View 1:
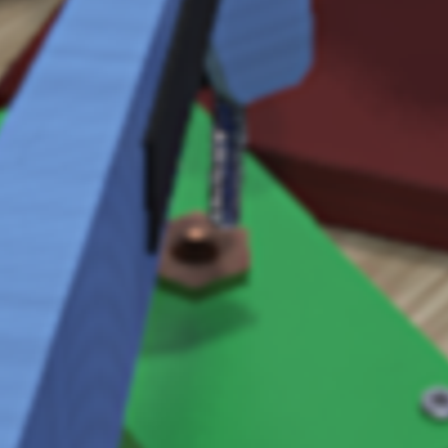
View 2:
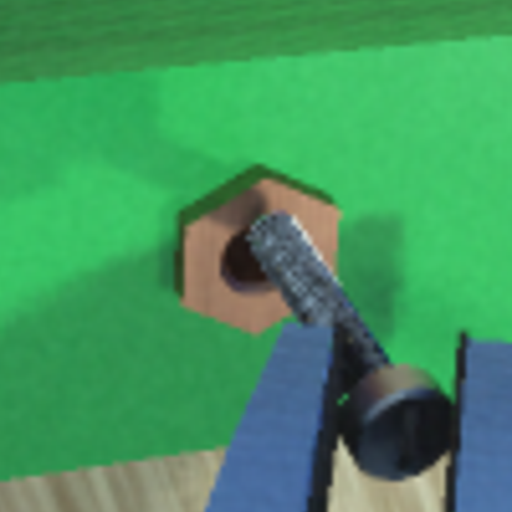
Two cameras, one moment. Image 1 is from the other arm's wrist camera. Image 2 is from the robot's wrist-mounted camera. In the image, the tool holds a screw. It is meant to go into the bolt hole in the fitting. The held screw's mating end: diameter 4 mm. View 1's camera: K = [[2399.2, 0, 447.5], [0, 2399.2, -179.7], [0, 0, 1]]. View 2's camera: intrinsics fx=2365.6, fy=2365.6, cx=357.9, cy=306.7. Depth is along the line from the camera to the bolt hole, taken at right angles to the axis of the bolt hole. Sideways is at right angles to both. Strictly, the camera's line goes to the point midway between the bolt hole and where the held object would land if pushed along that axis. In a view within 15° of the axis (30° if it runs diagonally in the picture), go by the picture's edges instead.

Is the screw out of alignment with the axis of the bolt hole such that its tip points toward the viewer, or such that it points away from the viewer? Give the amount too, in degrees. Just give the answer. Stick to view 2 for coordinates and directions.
Toward, 0.7 deg

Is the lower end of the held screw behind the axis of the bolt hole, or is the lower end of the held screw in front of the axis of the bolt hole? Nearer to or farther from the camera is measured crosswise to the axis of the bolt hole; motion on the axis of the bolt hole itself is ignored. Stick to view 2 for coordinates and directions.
In front

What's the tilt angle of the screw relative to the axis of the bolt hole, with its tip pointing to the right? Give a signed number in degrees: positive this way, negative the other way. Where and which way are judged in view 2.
-1.1

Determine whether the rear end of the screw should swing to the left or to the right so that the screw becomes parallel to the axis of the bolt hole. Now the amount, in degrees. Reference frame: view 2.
Left, 1.1 deg
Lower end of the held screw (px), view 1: (224, 219)
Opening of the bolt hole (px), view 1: (195, 247)
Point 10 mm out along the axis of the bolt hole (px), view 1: (197, 175)
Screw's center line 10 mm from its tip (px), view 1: (227, 147)
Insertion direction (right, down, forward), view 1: [-0.07, 0.89, 0.46]
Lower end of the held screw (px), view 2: (272, 233)
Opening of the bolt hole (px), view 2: (261, 258)
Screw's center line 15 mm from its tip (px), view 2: (344, 342)
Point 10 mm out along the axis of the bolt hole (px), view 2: (303, 329)
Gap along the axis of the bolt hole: 2.5 mm
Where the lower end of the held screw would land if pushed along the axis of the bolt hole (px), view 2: (262, 216)
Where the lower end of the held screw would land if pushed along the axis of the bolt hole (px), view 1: (223, 237)
